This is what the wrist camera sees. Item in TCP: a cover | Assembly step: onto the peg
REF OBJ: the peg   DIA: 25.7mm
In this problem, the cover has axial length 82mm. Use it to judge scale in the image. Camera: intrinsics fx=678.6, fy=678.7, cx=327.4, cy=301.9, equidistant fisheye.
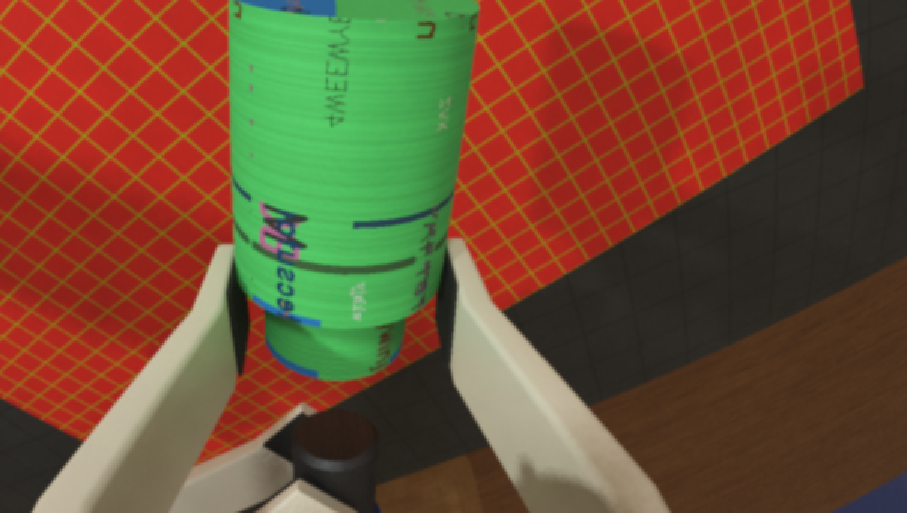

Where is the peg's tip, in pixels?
(335, 434)
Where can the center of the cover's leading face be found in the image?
(333, 334)
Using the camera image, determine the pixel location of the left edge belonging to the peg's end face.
(298, 433)
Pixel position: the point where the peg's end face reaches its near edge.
(335, 461)
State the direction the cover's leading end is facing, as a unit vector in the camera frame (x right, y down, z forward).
[-0.04, 0.80, 0.60]
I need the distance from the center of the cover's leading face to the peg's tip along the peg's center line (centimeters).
4.0 cm
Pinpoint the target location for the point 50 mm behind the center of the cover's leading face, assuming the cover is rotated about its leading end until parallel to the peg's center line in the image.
(334, 141)
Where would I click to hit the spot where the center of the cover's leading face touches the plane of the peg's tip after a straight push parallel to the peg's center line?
(333, 447)
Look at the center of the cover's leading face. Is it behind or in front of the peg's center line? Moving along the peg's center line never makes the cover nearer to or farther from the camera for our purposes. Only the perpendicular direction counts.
in front
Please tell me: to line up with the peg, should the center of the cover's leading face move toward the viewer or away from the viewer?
away
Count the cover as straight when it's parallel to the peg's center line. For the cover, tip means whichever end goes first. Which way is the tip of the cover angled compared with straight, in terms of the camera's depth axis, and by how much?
Away from the camera, 3°
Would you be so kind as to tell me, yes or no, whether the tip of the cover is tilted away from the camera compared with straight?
Yes
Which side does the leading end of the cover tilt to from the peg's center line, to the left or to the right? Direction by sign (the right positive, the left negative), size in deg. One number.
-3
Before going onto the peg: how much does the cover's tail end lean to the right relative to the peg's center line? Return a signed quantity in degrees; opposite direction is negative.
3
